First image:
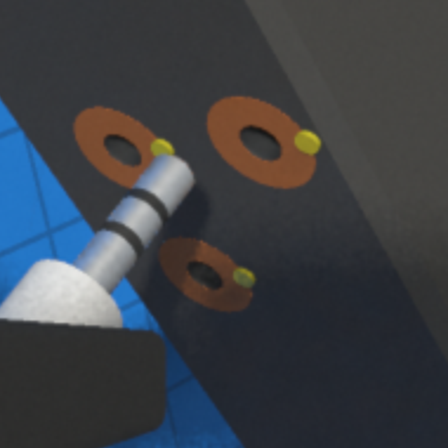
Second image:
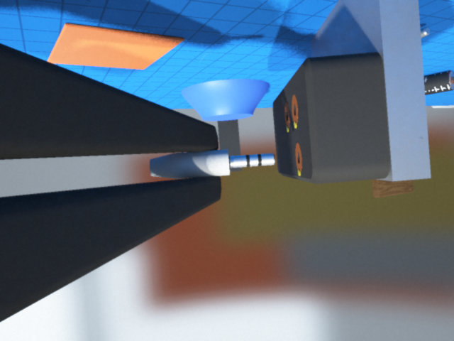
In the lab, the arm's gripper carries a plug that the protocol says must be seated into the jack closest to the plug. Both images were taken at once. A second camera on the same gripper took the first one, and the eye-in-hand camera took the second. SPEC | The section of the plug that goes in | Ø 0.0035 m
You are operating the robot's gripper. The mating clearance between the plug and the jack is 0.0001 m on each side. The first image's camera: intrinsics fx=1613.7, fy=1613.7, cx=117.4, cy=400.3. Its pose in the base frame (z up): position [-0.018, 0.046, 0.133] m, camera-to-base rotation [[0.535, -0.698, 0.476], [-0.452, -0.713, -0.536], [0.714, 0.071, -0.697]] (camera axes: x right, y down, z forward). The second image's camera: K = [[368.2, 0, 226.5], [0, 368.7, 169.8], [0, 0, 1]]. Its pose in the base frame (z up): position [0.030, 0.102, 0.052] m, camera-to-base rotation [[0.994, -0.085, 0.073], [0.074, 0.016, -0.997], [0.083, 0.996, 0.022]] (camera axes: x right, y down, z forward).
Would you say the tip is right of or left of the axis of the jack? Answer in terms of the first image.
Left
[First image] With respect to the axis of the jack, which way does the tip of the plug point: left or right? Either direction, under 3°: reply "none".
none
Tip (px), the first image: (177, 167)
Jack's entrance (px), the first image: (260, 143)
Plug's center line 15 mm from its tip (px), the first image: (68, 310)
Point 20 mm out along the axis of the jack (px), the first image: (133, 331)
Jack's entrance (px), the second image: (298, 157)
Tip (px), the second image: (274, 158)
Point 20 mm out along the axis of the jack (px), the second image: (235, 163)
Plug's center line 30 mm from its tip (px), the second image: (174, 166)
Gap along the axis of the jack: 8.1 mm
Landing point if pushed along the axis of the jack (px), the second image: (301, 156)
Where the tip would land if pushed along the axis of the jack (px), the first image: (228, 94)
